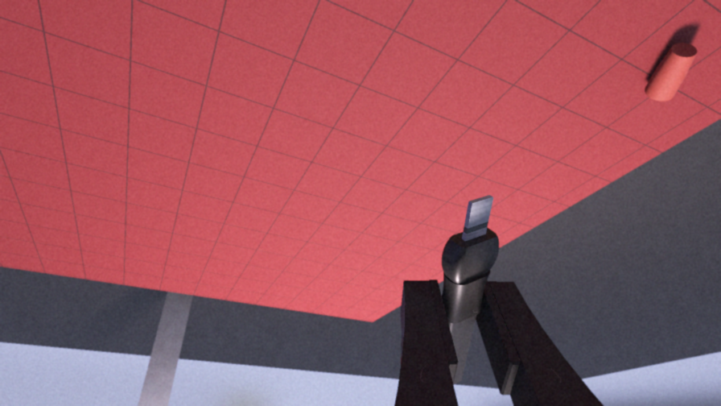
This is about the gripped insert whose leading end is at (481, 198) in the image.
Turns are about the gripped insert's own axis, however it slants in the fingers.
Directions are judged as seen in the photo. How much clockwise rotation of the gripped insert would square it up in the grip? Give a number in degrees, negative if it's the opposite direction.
29
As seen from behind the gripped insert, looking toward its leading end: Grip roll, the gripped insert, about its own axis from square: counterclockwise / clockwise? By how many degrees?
Clockwise, 29 degrees
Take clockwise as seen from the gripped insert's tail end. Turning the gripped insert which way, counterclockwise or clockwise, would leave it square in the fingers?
Counterclockwise
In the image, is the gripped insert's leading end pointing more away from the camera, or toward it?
Toward
